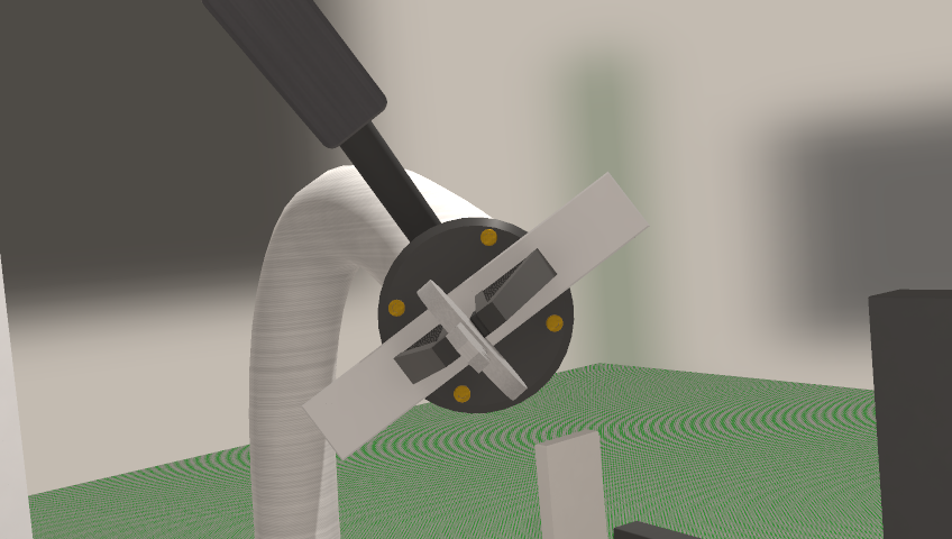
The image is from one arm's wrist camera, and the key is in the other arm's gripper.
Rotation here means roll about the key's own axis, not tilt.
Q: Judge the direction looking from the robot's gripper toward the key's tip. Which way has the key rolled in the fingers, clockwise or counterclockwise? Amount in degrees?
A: clockwise, 4.5°
